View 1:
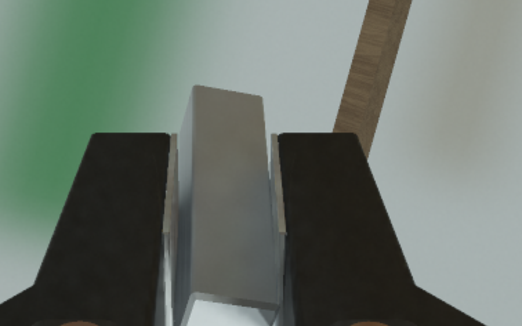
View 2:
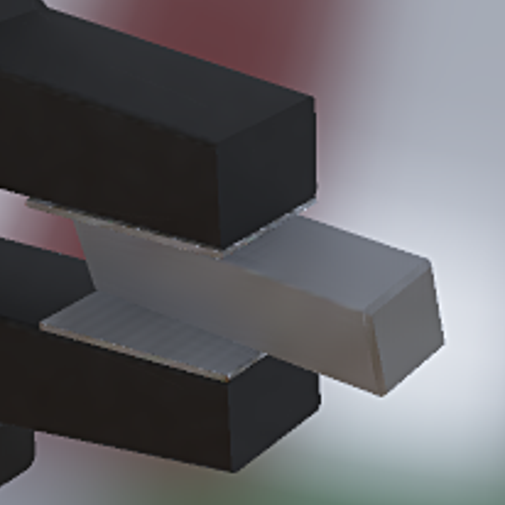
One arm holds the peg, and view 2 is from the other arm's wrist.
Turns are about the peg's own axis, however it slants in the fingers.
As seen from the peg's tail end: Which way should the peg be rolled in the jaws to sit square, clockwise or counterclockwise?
counterclockwise
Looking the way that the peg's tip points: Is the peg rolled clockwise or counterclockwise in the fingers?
clockwise
